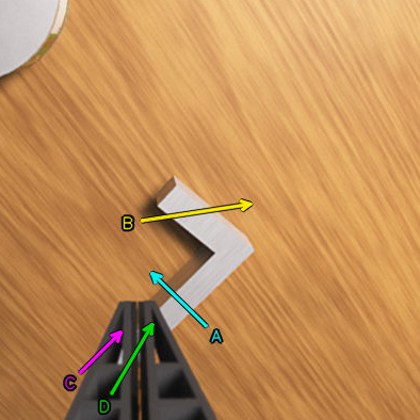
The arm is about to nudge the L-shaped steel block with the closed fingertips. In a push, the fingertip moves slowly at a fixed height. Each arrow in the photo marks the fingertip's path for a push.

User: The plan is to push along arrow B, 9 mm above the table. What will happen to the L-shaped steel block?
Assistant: It slides, and turns clockwise by about 45° (seen from above).
